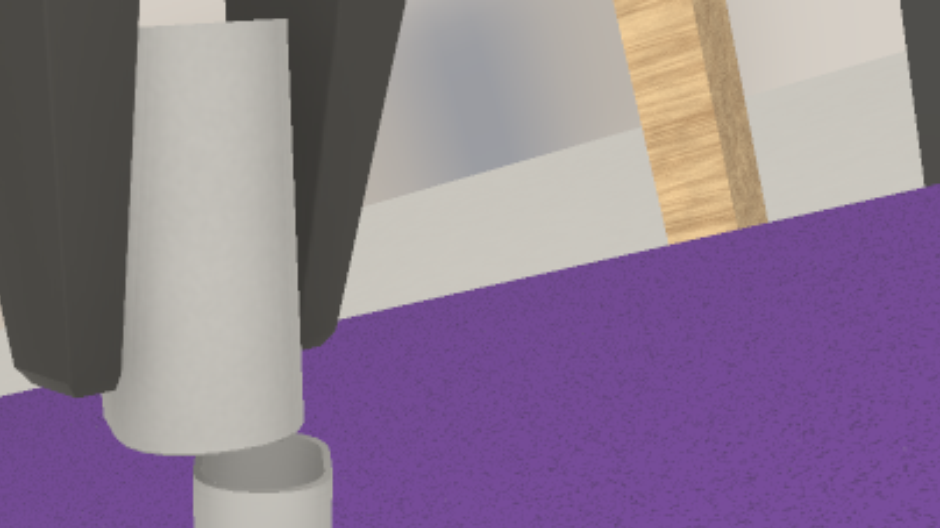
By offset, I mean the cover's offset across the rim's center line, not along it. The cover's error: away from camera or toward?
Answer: Away from the camera.

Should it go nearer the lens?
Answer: Yes

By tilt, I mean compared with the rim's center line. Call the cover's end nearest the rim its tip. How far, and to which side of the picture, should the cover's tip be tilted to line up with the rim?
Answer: 3° to the left

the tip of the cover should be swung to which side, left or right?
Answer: left

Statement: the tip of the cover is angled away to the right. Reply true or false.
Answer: true

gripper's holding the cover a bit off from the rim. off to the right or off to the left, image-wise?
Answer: to the left
